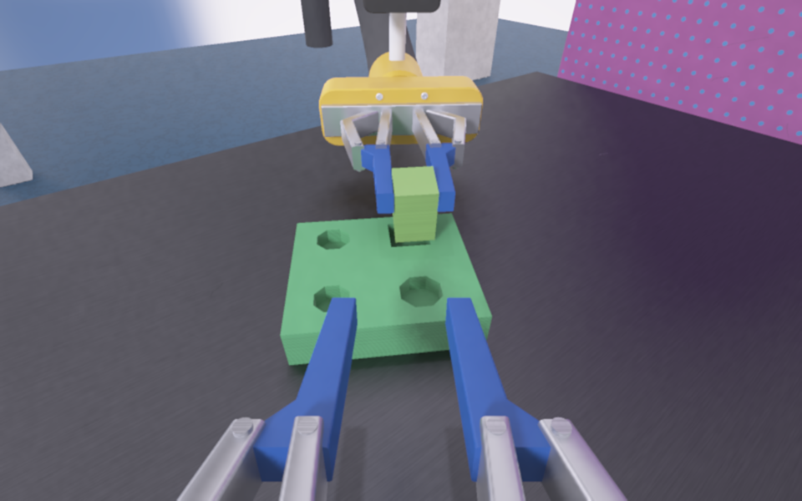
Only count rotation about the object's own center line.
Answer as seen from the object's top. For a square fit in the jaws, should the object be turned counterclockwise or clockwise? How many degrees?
2° clockwise
